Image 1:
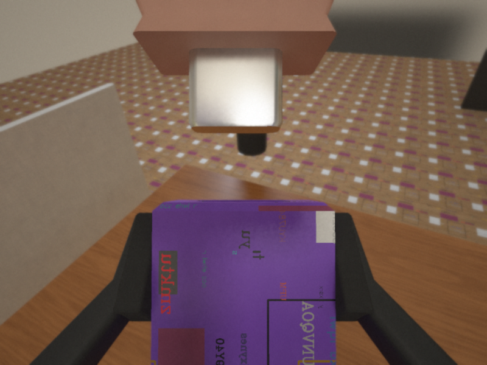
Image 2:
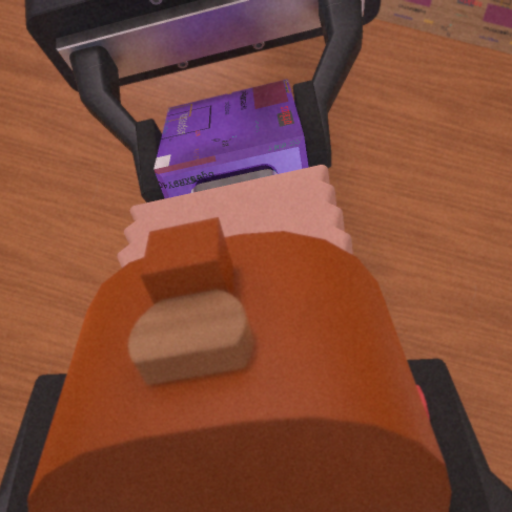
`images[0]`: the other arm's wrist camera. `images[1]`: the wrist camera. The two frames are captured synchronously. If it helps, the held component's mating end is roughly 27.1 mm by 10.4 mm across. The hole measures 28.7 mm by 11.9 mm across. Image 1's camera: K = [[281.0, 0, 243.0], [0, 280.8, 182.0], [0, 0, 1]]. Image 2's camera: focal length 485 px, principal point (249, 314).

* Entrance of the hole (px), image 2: (236, 188)
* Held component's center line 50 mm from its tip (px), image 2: (239, 297)
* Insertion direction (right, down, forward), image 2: [-0.03, -0.68, 0.74]
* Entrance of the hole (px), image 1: (243, 200)
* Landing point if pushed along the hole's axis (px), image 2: (235, 160)
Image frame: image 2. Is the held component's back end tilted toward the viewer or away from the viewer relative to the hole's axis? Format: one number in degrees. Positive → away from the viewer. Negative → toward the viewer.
0
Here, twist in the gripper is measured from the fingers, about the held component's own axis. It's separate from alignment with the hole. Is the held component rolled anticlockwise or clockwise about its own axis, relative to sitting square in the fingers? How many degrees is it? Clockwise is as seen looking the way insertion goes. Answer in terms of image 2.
Anticlockwise, 11°
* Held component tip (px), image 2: (236, 191)
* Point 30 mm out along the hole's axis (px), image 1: (243, 111)
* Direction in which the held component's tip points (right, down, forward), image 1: [0.00, 1.00, -0.02]
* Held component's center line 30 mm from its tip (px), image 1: (235, 30)
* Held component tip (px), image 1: (236, 129)
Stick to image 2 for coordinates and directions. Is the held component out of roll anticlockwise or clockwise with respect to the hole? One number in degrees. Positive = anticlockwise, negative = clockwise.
0
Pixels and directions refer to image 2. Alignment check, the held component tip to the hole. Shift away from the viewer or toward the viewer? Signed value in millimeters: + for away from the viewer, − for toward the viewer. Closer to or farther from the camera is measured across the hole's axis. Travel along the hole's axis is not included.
10.6
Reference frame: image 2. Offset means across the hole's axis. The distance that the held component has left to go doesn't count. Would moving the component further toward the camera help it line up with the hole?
No
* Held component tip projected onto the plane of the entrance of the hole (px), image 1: (235, 202)
